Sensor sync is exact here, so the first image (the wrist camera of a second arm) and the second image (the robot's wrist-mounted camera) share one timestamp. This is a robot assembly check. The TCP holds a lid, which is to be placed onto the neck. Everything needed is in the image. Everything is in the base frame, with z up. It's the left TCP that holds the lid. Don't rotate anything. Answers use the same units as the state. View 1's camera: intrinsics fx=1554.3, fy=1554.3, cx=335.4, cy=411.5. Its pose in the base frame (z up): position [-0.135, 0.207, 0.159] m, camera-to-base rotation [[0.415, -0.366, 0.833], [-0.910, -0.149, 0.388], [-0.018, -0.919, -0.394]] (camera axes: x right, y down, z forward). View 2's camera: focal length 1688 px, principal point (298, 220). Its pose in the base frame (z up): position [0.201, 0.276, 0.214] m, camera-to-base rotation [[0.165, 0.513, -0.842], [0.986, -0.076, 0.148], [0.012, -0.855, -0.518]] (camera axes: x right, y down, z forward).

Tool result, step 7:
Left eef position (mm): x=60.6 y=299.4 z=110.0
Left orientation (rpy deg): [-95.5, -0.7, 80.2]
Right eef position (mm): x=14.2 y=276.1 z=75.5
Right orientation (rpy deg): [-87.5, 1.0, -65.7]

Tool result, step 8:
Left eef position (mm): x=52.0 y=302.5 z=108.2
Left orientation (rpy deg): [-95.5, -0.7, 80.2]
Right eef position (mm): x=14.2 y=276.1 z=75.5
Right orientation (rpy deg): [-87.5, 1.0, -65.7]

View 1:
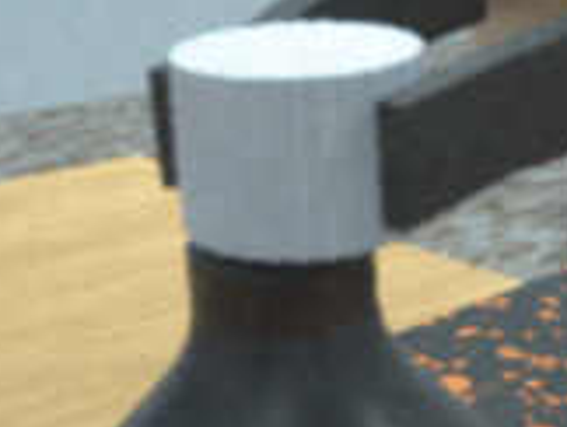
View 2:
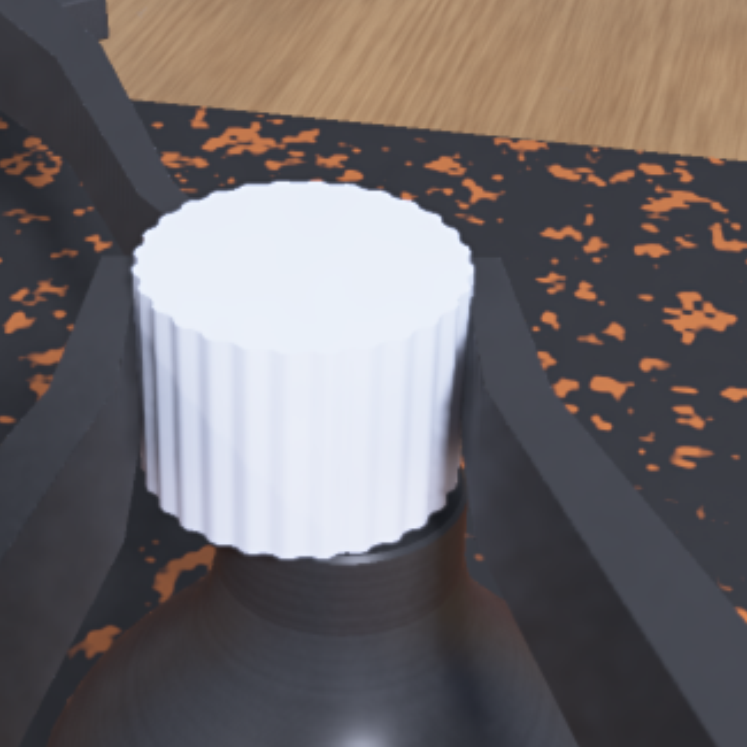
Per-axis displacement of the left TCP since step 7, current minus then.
x=-8.6 y=3.1 z=-1.8
